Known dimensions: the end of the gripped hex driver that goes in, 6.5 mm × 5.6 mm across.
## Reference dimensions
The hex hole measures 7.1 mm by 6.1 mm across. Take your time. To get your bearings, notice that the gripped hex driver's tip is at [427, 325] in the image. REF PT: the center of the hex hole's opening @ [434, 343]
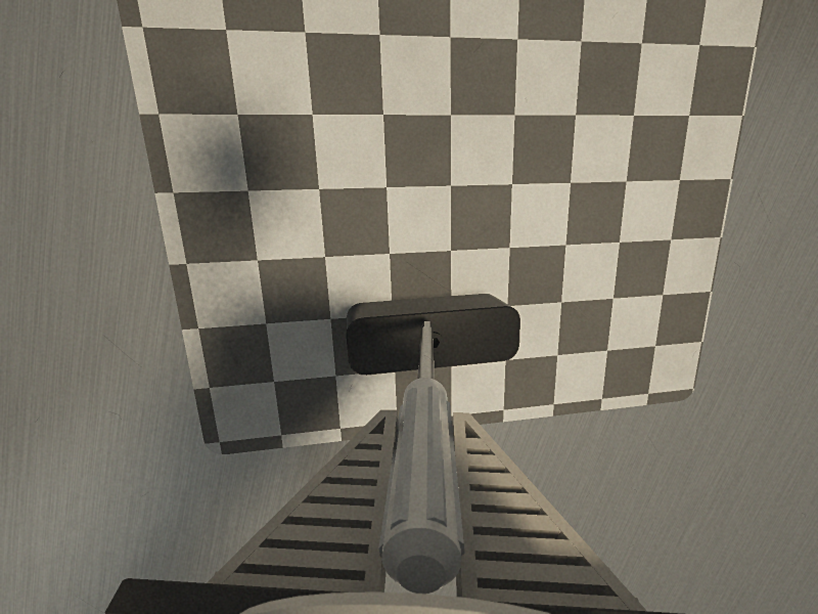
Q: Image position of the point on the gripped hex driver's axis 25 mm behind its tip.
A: [426, 341]
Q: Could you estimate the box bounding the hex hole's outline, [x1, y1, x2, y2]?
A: [428, 337, 439, 348]
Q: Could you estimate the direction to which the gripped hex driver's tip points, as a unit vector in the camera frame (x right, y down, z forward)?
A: [0.05, -0.26, 0.96]
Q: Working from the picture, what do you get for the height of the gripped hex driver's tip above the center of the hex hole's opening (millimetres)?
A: 5
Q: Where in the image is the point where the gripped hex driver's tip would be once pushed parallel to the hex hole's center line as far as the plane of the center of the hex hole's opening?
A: [425, 323]
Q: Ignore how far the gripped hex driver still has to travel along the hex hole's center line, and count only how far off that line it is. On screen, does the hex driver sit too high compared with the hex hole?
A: Yes
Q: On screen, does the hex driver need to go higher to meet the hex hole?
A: No
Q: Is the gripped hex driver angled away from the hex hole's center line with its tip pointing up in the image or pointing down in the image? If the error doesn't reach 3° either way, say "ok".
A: ok
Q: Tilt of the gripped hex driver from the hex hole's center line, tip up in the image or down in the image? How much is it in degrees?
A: 1° up
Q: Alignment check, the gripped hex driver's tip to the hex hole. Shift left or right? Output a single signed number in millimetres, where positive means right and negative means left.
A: 5
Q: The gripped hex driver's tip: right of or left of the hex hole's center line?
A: left
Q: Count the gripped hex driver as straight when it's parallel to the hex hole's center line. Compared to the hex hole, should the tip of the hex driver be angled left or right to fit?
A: Left.
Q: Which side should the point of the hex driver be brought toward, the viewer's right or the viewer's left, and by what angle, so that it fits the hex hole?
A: The viewer's left, 12°
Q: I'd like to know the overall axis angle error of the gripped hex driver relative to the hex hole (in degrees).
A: 12
